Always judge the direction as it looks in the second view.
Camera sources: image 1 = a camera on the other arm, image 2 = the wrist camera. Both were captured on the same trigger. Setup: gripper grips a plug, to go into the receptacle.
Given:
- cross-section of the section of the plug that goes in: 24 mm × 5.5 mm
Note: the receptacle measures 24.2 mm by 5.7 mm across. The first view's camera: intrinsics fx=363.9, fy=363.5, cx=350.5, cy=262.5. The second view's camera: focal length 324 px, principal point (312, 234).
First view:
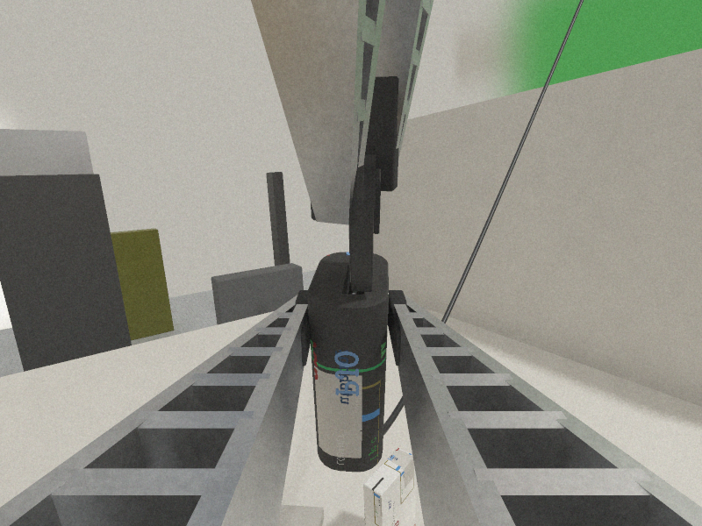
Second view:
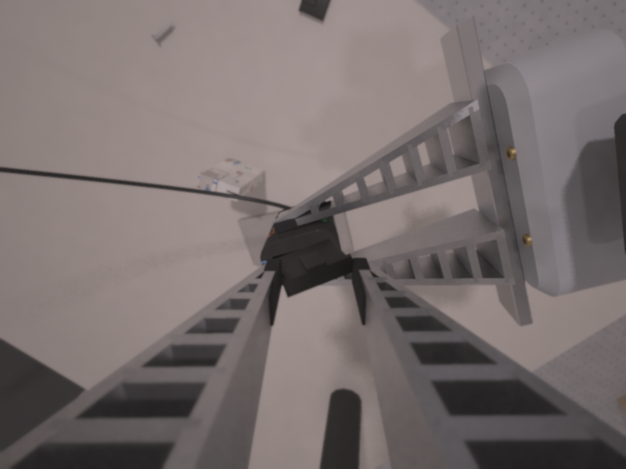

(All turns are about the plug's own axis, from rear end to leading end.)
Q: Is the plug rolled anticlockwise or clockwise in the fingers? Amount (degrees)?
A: Anticlockwise, 17°
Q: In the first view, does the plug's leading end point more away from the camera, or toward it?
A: Away
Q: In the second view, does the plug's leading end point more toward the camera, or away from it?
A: Away
